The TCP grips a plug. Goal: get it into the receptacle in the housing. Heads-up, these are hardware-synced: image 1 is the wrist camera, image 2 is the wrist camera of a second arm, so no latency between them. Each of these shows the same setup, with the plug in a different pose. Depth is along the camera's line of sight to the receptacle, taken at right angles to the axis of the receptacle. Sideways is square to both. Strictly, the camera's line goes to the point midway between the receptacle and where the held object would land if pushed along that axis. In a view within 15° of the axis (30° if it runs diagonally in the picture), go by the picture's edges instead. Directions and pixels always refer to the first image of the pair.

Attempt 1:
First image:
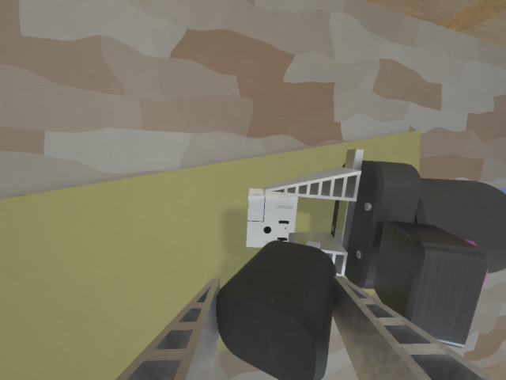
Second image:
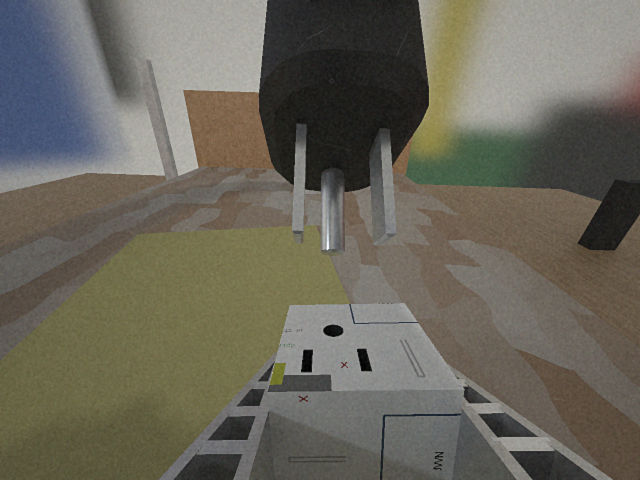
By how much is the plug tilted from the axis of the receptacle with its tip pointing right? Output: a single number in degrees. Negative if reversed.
24

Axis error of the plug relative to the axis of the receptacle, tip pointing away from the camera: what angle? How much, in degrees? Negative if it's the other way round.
14

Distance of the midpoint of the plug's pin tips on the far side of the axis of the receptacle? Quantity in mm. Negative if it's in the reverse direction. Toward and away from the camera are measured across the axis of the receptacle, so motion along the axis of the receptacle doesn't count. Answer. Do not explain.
5.2

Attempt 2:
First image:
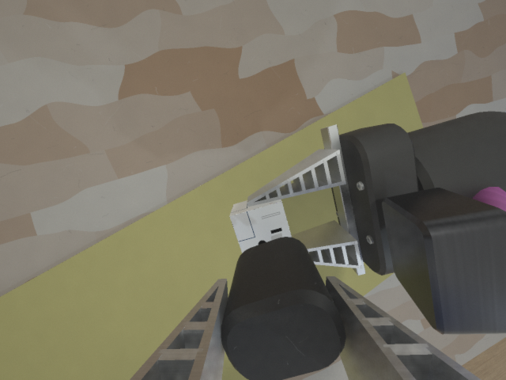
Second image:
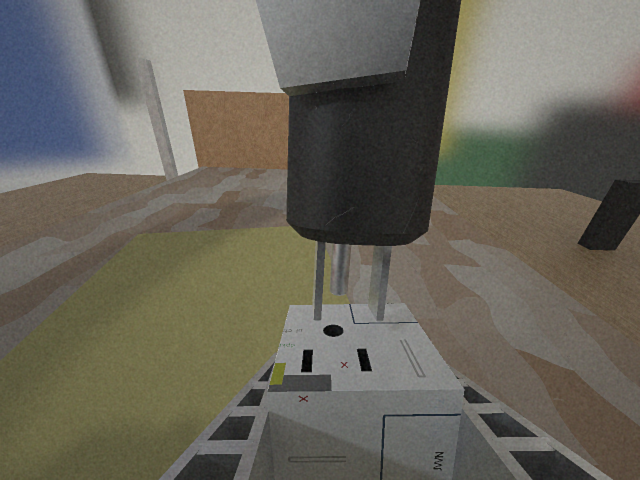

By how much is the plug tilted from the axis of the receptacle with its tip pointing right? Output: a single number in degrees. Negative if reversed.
2

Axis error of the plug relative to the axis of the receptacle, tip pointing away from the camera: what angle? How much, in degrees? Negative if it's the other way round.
4

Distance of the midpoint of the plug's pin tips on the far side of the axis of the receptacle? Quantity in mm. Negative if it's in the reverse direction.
-1.9

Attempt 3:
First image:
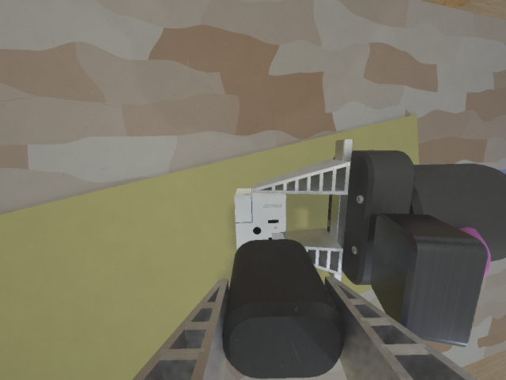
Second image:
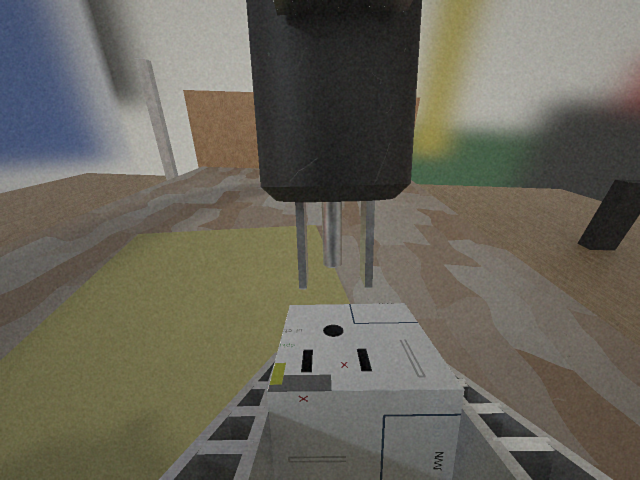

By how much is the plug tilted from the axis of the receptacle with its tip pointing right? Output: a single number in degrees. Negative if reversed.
0

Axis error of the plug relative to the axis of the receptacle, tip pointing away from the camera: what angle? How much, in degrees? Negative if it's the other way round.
0

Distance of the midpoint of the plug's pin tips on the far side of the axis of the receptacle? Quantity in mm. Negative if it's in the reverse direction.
0.0

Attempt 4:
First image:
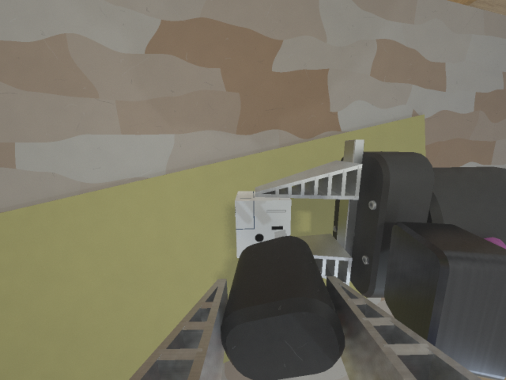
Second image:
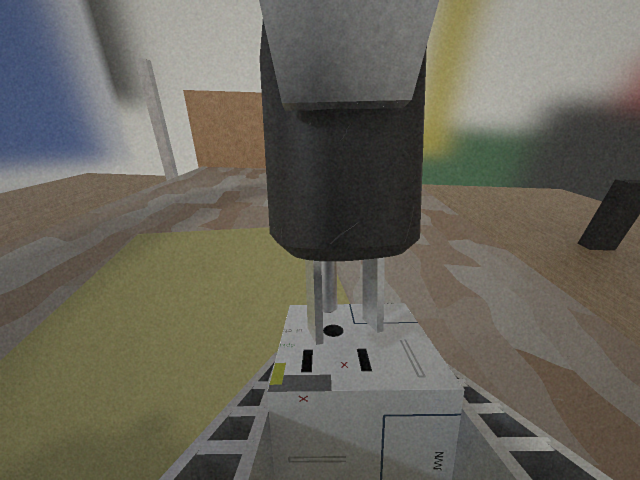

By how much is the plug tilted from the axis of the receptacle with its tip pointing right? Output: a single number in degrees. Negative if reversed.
5

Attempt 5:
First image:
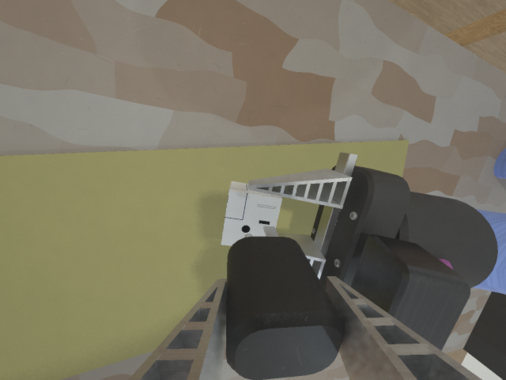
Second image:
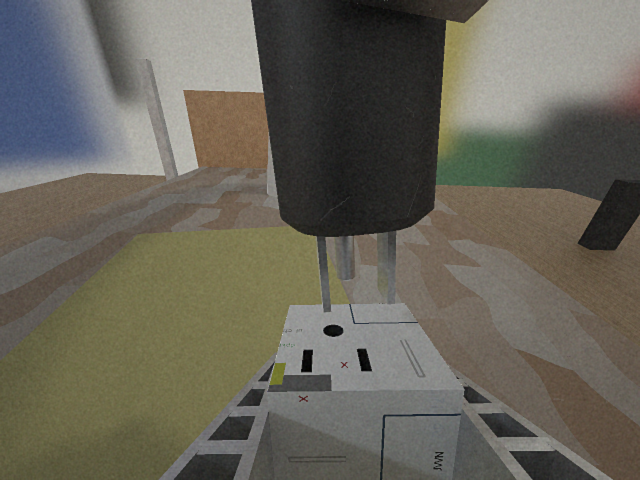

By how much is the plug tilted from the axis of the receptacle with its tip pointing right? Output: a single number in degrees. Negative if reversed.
-3

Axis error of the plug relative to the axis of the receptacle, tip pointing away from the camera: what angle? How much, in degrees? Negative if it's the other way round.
-5

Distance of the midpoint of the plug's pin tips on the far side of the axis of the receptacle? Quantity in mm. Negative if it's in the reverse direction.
-3.5

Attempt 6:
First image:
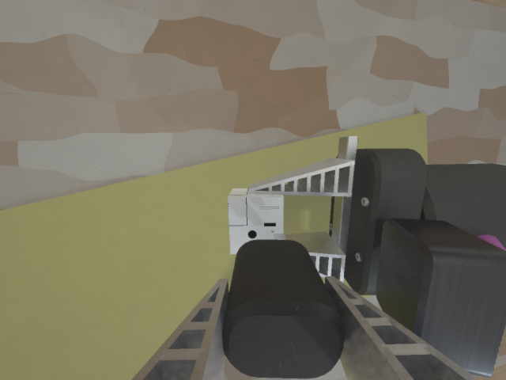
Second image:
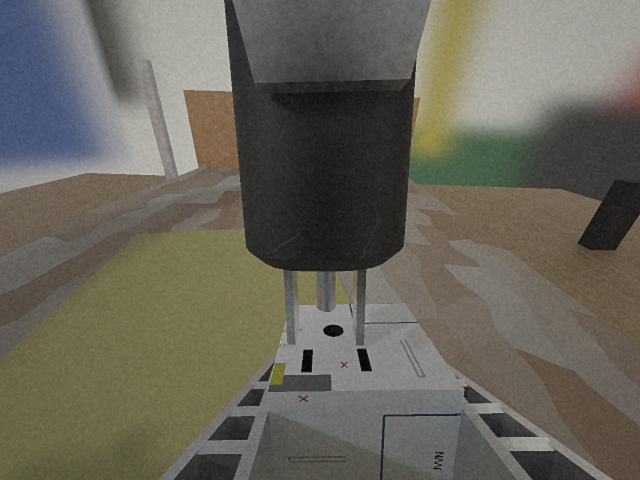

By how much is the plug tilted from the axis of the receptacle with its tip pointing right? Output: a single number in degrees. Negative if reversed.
0

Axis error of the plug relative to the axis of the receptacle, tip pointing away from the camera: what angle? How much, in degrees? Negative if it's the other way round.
0

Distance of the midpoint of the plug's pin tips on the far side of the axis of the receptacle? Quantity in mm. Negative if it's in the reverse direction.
2.4
